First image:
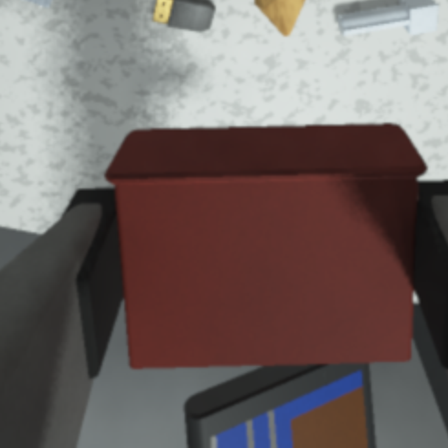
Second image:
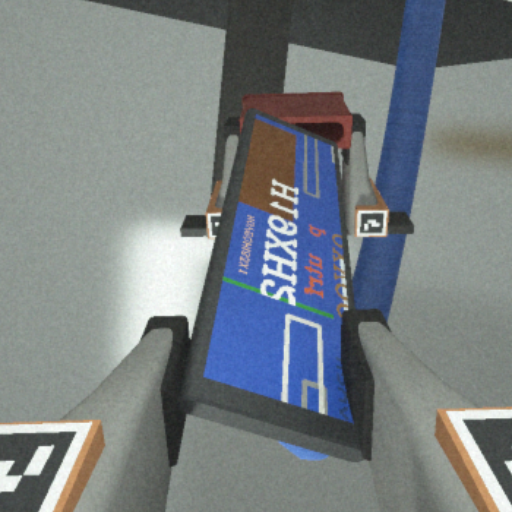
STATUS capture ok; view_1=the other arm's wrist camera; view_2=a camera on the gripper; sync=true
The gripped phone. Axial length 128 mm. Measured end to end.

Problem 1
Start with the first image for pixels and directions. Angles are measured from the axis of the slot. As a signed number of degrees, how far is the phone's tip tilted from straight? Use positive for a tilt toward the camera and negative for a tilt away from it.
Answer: -12°

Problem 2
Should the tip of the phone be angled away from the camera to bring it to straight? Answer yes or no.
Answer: no

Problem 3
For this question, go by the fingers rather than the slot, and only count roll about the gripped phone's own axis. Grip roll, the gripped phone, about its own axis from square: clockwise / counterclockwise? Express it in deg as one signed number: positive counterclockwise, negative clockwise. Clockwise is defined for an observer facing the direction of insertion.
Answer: -25

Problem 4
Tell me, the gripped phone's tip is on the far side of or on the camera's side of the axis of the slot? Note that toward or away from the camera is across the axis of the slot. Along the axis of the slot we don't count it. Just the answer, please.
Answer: Far side

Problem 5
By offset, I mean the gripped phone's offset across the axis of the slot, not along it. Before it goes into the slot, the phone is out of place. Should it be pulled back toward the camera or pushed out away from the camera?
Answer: Pulled back

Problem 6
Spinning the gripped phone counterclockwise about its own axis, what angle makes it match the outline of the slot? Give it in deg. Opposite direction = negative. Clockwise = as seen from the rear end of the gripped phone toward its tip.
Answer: 26

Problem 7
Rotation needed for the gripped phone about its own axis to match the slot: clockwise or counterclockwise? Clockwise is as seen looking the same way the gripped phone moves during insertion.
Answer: Counterclockwise
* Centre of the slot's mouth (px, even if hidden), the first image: (269, 331)
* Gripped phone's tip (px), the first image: (281, 368)
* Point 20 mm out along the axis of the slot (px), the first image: (271, 411)
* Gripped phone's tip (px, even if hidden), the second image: (291, 131)
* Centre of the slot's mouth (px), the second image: (295, 133)
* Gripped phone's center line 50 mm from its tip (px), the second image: (287, 201)
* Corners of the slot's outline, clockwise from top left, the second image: (247, 125), (344, 122), (343, 141), (248, 143)
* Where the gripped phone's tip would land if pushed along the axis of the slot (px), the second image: (290, 121)
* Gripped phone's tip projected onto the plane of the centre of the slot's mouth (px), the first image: (280, 308)

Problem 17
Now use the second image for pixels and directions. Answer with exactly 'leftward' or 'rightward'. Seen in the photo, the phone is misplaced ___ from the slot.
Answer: leftward
